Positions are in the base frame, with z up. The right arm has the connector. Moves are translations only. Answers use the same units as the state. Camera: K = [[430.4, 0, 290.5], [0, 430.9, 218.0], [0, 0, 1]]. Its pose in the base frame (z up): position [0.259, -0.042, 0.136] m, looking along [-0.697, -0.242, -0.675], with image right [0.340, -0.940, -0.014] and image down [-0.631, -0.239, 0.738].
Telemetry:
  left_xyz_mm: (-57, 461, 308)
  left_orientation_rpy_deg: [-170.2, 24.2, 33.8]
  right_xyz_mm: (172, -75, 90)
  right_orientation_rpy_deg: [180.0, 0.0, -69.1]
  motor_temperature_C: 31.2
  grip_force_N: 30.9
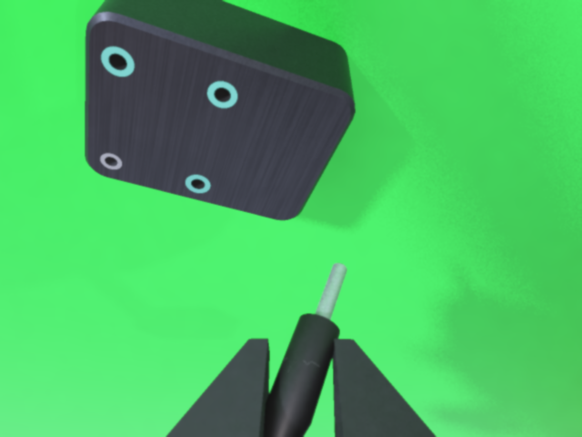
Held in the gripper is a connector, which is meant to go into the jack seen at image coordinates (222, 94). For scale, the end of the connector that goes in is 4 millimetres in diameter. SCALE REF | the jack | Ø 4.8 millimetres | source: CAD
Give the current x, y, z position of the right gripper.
(172, -75, 90)
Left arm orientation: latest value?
[-170.2, 24.2, 33.8]
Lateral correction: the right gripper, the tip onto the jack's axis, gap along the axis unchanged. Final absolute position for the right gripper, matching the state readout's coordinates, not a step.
(185, -36, 90)
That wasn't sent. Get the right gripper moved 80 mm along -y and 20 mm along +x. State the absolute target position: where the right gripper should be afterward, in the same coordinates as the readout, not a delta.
(192, -155, 90)
